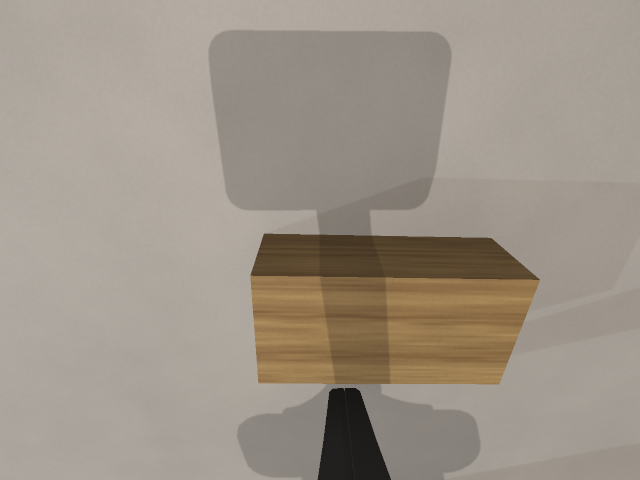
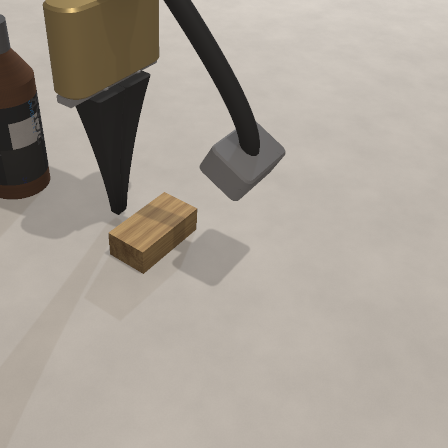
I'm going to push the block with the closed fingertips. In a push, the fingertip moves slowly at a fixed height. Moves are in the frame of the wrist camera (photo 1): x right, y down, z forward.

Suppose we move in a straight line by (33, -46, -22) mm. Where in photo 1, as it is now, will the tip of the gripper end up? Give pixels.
(462, 273)

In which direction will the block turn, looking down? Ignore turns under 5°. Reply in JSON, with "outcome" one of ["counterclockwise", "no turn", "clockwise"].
{"outcome": "counterclockwise"}
